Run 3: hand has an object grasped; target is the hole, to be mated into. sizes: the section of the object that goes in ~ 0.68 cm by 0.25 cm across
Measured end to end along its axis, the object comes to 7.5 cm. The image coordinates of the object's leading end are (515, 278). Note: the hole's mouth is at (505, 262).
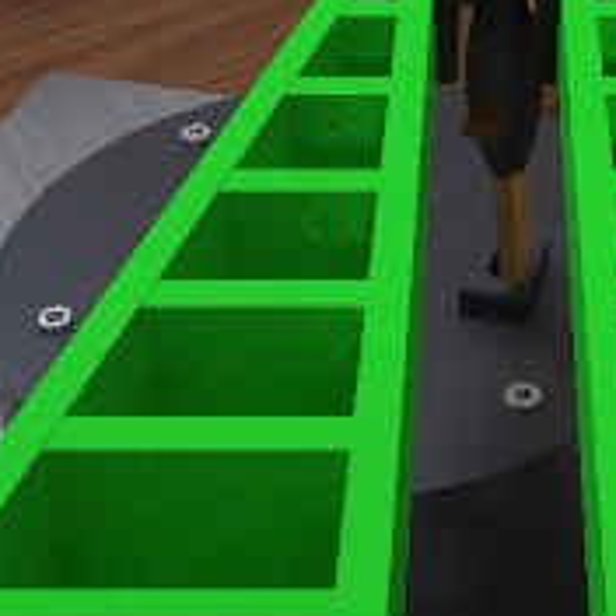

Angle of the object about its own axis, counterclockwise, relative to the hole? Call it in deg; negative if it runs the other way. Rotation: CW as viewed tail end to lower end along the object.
-1

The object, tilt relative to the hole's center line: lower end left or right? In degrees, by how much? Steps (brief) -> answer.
Lower end at (515, 278)
30 mm back along its center line: (503, 53)
If it were straight, that would be at (516, 56)
The difference has a component of 13.4 px left
At about 9.01 px/mm, that's 13.4 / 9.01 = 1.5 mm
Its tail end leans asin(1.5 / 30) = 3° that way, so its lower end points right
Answer: Right, 3°

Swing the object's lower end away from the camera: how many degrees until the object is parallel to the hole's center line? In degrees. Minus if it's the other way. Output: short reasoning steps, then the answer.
If it were straight, the object would be seen about 54° from end-on
It's seen about 55° from end-on
Its tail end leans 55 - 54 = 1° farther from the camera, so its lower end points closer to the camera
Answer: 1

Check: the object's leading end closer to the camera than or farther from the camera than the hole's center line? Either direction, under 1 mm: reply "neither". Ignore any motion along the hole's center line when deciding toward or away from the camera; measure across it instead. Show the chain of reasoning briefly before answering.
Lower end at (515, 278), hole at (505, 262)
Gap along the axis ≈ 0.2 mm
Pushed straight in, it lands at (515, 280)
Its miss has a component of 18.0 px closer to the camera
Scale that way ≈ 5.03 px/mm
Offset = 18.0 / 5.03 = 3.6 mm
Answer: Closer
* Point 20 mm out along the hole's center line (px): (505, 118)
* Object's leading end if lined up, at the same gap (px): (505, 260)
